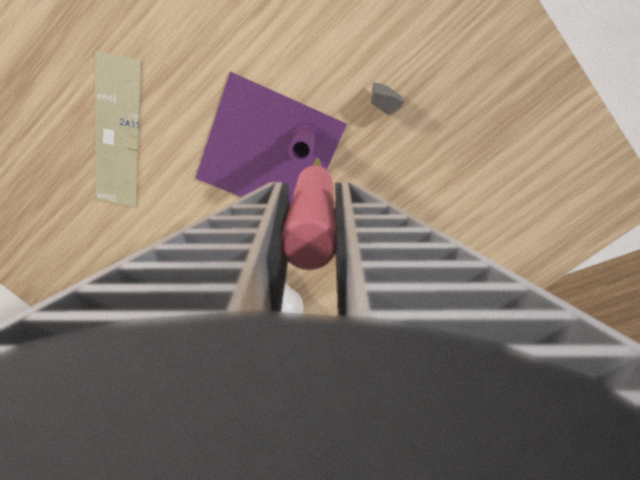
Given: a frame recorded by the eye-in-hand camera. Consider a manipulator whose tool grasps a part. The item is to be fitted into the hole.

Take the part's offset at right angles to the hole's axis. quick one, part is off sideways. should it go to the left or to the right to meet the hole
to the left

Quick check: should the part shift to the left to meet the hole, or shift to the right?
It should shift to the left.

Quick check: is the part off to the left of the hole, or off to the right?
It's off to the right.
